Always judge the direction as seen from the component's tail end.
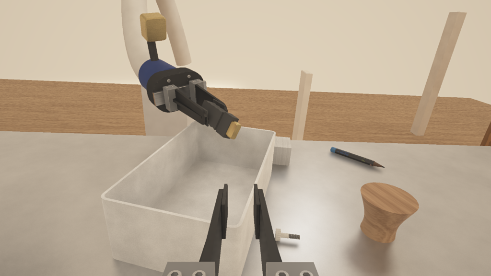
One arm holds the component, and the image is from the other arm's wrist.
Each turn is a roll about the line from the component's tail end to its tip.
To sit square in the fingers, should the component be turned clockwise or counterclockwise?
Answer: clockwise
